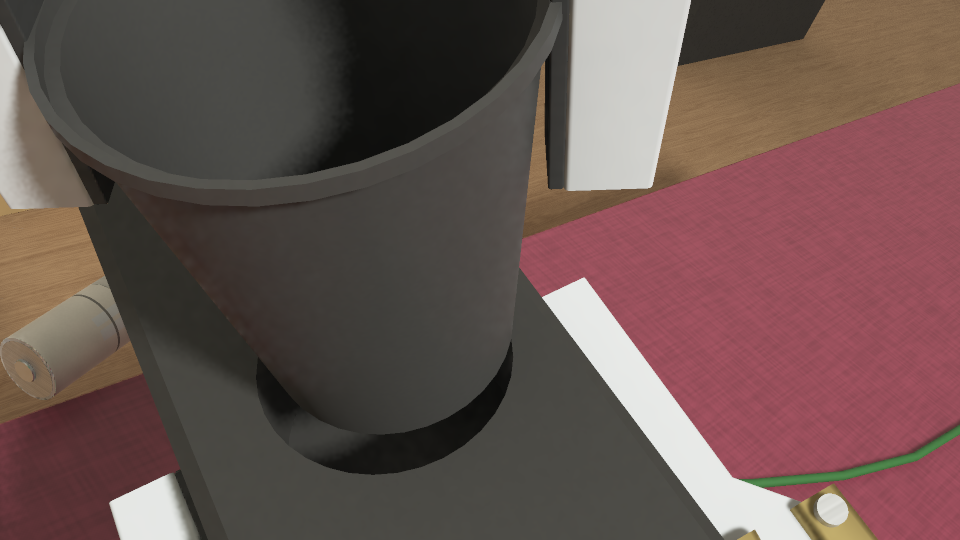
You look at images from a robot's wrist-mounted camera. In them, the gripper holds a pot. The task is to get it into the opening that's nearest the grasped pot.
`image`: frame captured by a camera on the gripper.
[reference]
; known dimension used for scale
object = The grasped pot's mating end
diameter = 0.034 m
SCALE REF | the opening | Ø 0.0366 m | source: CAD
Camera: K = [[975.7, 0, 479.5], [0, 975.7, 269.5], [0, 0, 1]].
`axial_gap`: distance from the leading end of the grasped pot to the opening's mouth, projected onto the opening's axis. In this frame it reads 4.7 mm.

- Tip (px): [391, 324]
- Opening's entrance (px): [384, 357]
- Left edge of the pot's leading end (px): [272, 353]
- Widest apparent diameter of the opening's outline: 259 px
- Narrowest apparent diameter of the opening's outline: 211 px
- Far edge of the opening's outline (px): [365, 262]
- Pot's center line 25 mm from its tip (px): [358, 209]
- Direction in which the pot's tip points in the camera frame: [0.09, 0.60, 0.80]
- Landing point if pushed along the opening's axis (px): [395, 344]
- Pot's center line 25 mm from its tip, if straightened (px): [367, 203]
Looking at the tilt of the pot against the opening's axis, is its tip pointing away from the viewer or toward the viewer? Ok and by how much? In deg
2° away
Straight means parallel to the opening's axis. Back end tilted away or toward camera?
toward
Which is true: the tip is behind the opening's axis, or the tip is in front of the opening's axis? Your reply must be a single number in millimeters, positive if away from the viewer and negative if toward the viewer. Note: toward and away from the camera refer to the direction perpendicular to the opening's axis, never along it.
2
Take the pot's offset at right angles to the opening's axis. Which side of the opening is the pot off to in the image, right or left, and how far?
Right, 2 mm
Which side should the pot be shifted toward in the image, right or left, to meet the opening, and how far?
Left, 2 mm
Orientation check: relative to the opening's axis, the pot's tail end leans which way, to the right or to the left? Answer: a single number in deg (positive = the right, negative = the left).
-3
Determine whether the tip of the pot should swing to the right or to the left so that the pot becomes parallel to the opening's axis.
Left
